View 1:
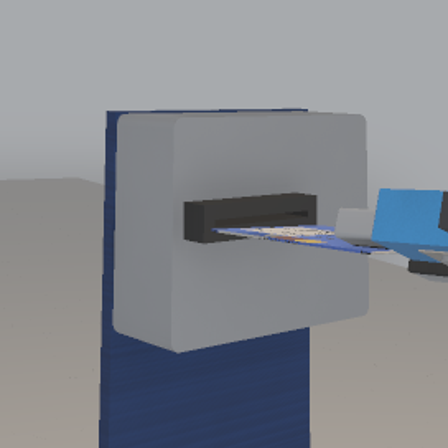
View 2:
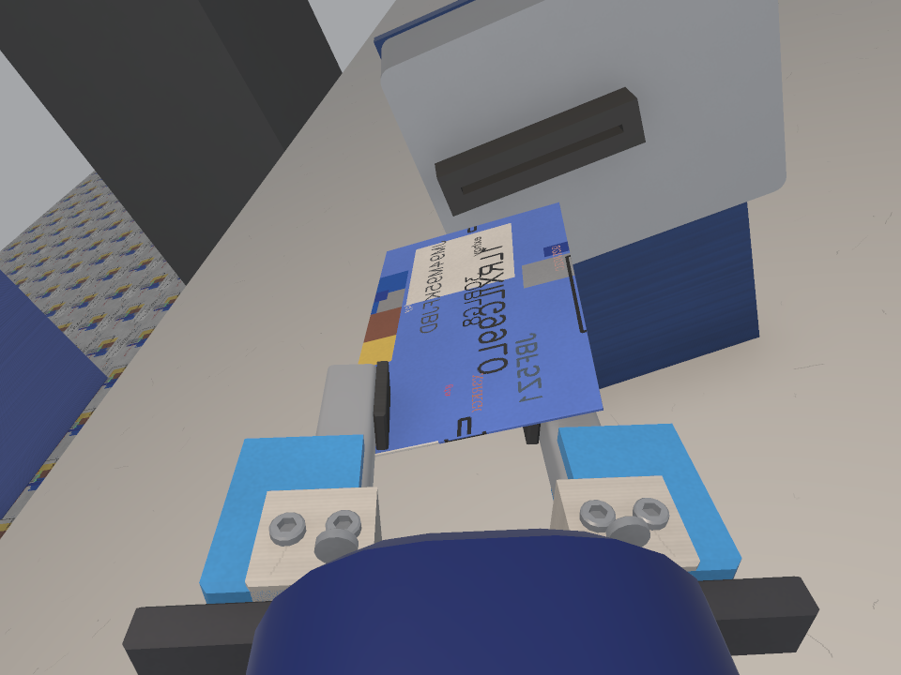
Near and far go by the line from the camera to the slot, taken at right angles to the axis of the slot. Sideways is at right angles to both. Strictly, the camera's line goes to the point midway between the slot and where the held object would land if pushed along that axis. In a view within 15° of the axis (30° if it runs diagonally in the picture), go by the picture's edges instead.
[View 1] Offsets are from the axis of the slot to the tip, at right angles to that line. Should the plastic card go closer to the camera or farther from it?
Farther
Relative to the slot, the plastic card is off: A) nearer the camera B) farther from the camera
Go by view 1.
A
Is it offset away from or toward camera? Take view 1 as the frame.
Toward
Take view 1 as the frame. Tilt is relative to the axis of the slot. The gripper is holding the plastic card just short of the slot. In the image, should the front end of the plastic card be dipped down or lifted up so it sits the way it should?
up
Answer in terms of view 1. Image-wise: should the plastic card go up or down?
Up
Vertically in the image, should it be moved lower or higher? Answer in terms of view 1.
Higher
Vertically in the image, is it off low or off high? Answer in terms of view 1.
Low
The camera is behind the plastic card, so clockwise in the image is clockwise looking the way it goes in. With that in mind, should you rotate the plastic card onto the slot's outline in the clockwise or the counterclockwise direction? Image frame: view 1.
Rotate it in the counterclockwise direction.
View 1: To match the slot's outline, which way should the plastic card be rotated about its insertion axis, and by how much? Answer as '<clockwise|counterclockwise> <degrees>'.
counterclockwise 2
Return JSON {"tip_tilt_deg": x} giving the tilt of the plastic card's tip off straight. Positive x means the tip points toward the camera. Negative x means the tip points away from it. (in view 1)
{"tip_tilt_deg": -7}
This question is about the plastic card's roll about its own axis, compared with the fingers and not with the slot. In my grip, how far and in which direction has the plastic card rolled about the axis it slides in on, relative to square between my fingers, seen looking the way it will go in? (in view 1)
19° counterclockwise
